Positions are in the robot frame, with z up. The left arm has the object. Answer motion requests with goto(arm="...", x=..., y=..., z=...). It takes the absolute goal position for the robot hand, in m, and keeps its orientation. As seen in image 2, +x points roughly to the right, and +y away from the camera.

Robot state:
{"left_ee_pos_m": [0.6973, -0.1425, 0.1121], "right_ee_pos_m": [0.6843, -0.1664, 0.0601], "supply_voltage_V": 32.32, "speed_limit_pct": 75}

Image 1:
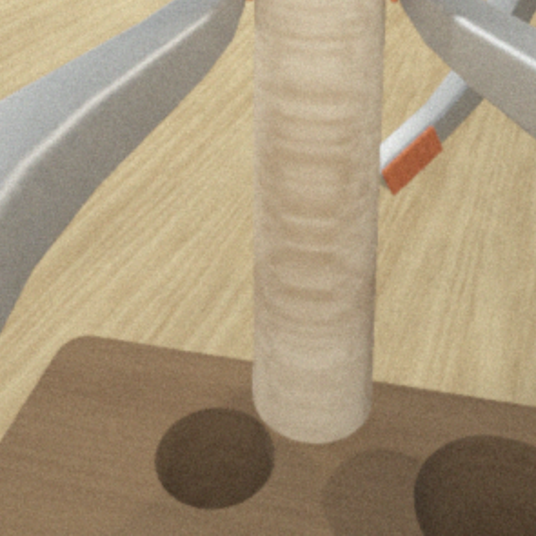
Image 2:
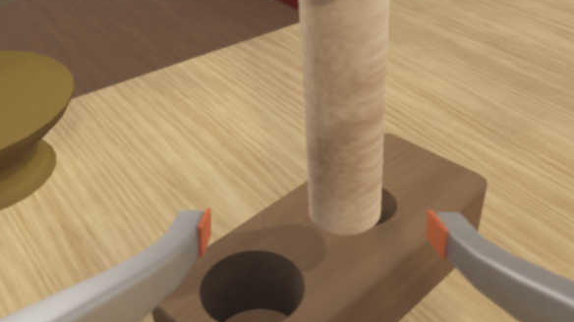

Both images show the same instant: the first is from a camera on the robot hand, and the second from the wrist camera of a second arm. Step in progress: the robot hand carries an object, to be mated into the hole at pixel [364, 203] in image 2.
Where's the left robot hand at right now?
[0.6973, -0.1425, 0.1121]
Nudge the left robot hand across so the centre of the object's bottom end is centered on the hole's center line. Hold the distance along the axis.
goto(arm="left", x=0.7041, y=-0.1276, z=0.1121)
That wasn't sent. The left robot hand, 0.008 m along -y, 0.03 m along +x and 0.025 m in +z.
goto(arm="left", x=0.7273, y=-0.1505, z=0.1371)
